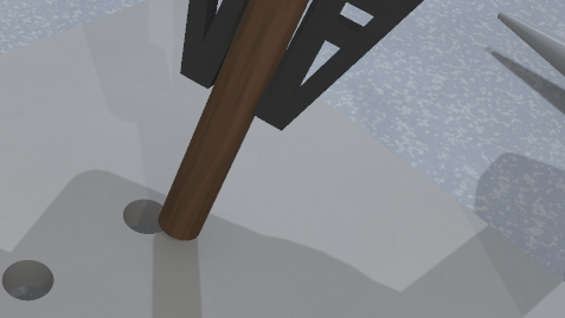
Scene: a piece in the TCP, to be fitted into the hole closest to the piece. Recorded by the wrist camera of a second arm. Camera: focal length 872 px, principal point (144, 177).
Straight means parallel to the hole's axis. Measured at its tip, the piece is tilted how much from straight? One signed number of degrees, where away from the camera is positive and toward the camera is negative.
-6°
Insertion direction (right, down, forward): [-0.11, 0.70, 0.70]
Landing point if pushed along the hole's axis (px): (177, 232)
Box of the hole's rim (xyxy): [123, 199, 169, 234]
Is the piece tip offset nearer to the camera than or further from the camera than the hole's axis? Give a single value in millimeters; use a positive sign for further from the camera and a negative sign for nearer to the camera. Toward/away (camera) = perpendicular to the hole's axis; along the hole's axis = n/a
-2.4
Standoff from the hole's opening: 2.1 mm
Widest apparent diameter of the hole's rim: 47 px
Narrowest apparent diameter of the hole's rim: 34 px
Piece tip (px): (179, 224)
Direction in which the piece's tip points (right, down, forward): [-0.28, 0.73, 0.62]
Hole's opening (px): (146, 216)
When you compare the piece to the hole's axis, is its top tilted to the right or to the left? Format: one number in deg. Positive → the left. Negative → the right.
-10
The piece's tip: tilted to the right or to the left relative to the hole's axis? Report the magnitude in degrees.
10° left
